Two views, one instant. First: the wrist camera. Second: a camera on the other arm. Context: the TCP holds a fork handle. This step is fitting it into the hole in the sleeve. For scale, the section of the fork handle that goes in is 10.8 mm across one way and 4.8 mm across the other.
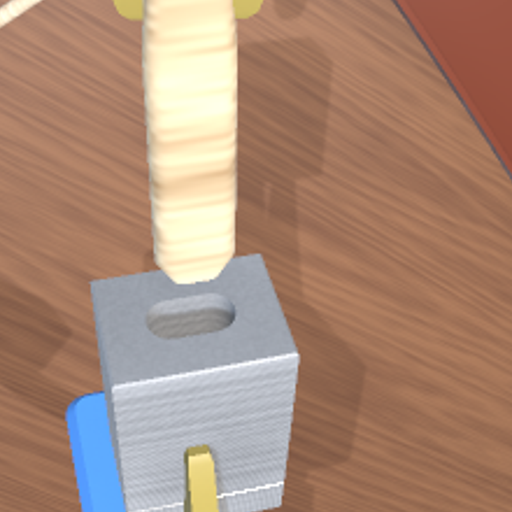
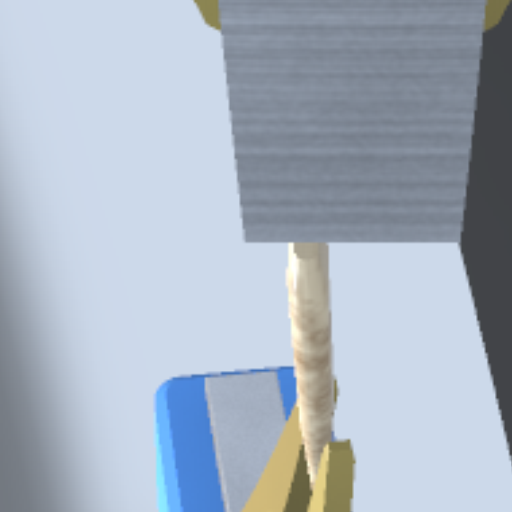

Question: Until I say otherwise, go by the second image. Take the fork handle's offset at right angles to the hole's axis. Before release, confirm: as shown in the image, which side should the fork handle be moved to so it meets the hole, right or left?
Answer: Right
